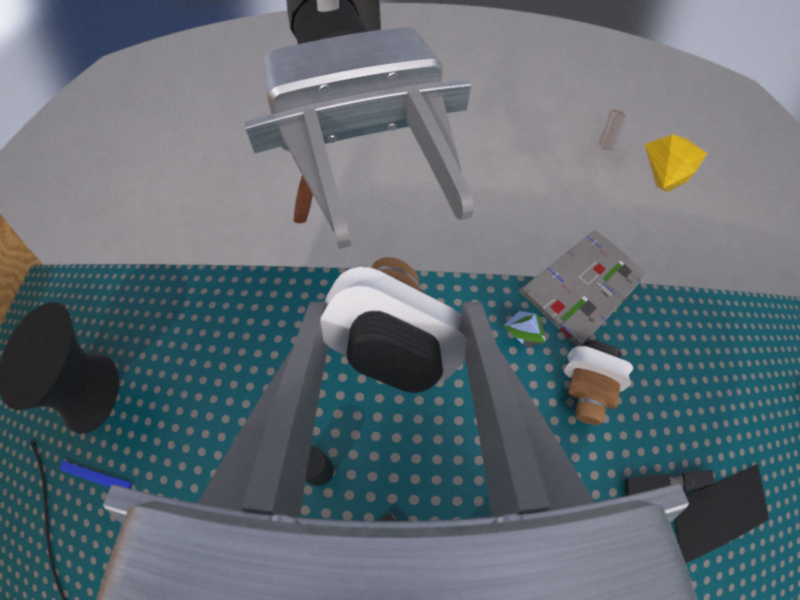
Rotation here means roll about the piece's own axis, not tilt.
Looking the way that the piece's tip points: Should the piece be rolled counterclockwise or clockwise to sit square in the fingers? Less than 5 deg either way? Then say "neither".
Counterclockwise
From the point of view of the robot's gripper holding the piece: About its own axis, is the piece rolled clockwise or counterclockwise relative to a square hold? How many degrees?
31 deg clockwise
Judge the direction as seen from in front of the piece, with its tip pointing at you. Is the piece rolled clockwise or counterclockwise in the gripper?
Counterclockwise
